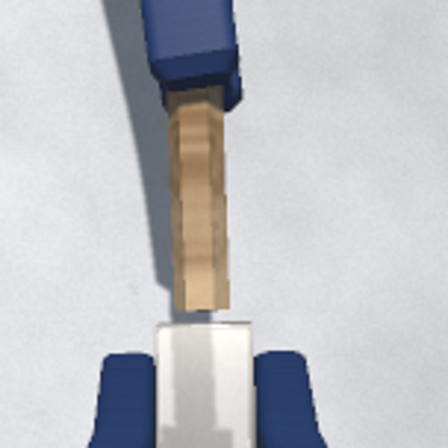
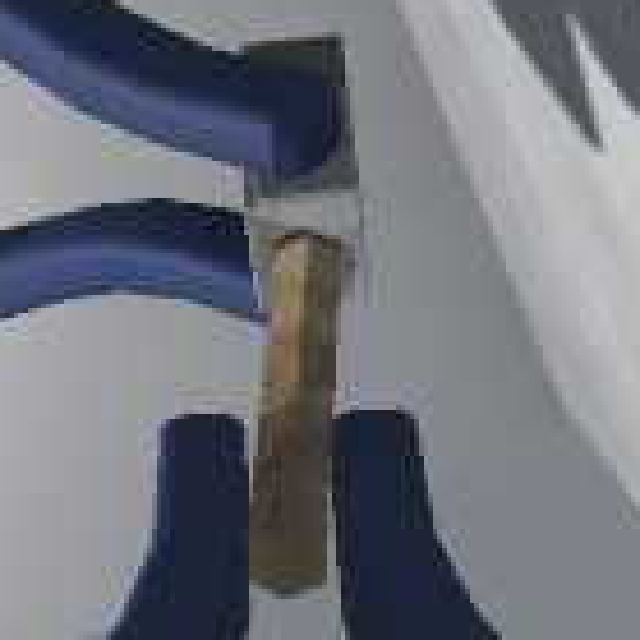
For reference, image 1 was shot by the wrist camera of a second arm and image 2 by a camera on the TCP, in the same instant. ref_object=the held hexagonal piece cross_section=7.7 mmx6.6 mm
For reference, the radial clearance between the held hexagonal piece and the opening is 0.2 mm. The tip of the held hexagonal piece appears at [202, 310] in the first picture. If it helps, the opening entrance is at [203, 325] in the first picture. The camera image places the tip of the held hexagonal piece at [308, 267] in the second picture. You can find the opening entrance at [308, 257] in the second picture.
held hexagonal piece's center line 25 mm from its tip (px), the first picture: [195, 126]
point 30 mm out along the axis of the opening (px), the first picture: [201, 109]
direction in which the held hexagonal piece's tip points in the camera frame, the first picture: [0.04, 1.00, 0.06]
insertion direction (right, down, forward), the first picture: [0.01, 1.00, -0.02]
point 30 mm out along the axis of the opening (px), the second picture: [321, 446]
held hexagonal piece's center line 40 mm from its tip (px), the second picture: [288, 532]
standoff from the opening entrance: 2.1 mm
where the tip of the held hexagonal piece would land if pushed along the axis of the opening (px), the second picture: [307, 256]
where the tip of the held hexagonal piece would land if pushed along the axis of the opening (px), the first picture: [202, 325]

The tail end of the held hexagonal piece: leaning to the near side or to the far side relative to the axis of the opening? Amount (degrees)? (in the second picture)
near side, 1 degree

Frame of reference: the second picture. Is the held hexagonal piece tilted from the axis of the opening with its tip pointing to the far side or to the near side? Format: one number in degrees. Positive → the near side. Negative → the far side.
-1

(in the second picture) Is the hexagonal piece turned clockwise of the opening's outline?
Yes.

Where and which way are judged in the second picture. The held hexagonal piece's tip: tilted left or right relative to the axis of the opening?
right

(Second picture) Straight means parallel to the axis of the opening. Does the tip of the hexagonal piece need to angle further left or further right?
Further left

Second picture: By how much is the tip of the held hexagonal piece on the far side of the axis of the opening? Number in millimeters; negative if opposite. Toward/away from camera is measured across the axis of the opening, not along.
-0.2

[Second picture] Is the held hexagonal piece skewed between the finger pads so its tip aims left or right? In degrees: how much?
right, 5 degrees

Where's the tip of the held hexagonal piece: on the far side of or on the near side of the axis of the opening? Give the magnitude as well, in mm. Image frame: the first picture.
0.0 mm

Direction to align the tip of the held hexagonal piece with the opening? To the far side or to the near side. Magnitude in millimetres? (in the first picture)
0.0 mm
